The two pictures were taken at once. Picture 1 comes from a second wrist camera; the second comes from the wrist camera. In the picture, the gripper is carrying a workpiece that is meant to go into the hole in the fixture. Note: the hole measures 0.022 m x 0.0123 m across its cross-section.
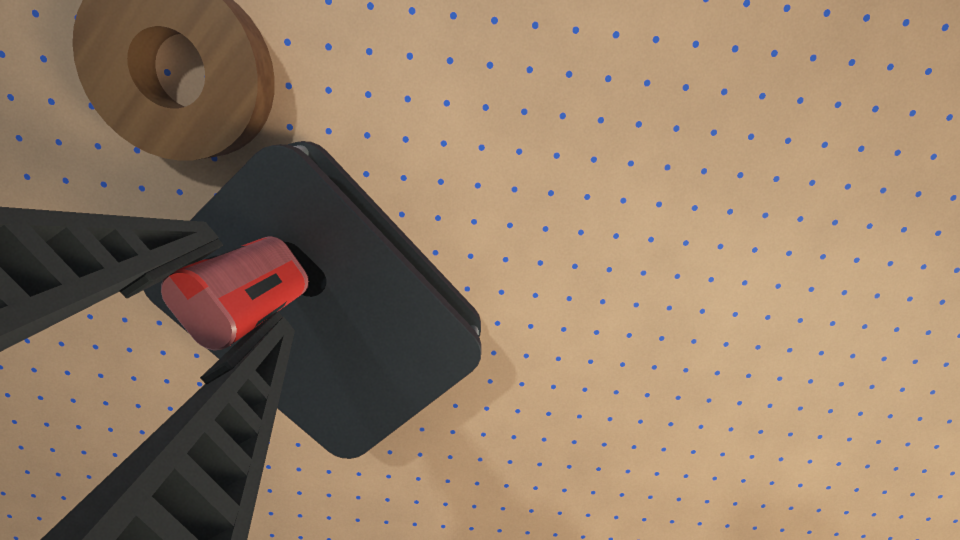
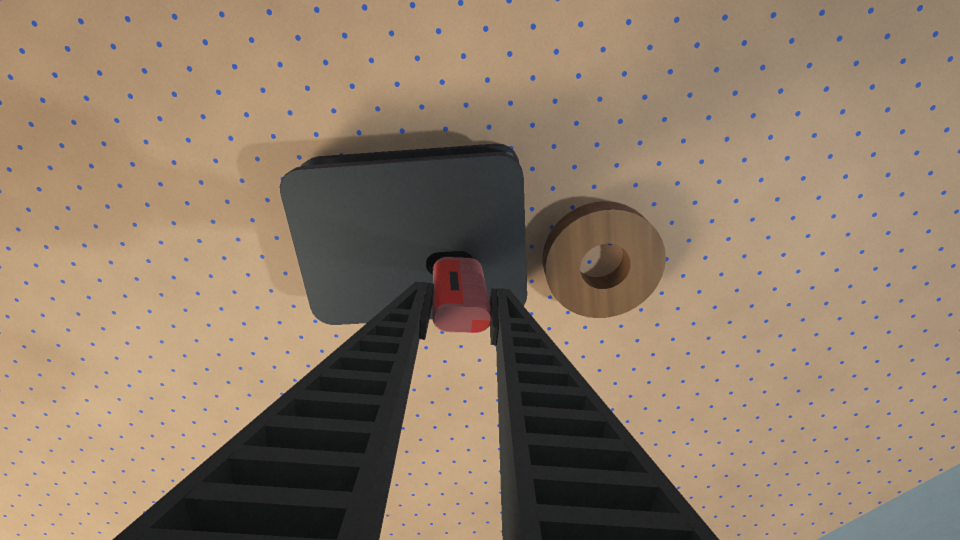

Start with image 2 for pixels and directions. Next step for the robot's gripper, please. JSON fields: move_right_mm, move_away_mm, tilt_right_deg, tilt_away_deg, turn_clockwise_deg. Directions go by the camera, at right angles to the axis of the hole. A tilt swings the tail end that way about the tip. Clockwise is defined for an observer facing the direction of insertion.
{"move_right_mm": -3.8, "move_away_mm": 0.7, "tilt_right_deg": -5, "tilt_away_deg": 1, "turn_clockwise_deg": -9}
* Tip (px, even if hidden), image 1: (282, 266)
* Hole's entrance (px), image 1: (297, 269)
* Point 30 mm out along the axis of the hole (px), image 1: (257, 304)
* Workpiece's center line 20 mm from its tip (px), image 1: (249, 284)
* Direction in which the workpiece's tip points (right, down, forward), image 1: [0.05, -0.25, 0.97]
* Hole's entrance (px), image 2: (449, 264)
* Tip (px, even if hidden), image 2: (457, 269)
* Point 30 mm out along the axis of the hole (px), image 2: (445, 295)
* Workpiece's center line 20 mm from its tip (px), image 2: (459, 290)
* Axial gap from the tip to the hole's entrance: 5.9 mm
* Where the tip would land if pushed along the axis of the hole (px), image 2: (458, 263)
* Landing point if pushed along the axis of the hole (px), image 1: (289, 261)
